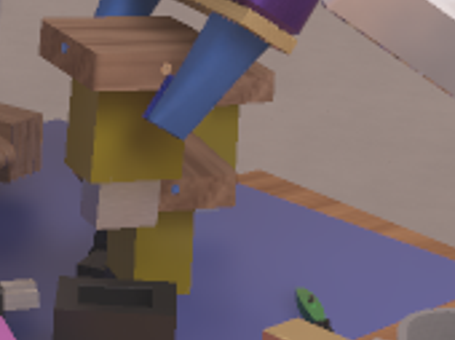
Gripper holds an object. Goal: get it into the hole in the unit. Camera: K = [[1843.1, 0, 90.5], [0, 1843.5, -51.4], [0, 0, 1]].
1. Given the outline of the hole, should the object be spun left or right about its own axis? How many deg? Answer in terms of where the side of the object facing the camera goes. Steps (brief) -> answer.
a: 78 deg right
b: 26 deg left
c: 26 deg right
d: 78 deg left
Across its tip, its midline runs from (89, 223) to (146, 219)
Matched to the hole, that would run from (86, 218) to (149, 224)
So it's rolled about 26° right
Answer: b
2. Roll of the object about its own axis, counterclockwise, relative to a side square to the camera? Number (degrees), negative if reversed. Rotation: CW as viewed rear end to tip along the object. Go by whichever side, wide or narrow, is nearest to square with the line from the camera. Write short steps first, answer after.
Across its tip, its midline runs from (89, 223) to (146, 219)
Square to the camera, that would run from (86, 218) to (149, 224)
So it's rolled about 27° counterclockwise
Answer: 27
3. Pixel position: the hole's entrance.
(114, 295)
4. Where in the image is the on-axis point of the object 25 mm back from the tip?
(124, 154)
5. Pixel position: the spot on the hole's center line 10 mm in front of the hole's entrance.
(115, 269)
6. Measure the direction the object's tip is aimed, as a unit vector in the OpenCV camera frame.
[-0.09, 0.98, 0.18]
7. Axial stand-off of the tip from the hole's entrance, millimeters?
27.0 mm
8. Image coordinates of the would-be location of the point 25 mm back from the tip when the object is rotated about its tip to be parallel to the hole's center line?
(120, 154)
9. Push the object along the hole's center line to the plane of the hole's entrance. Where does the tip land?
(114, 292)
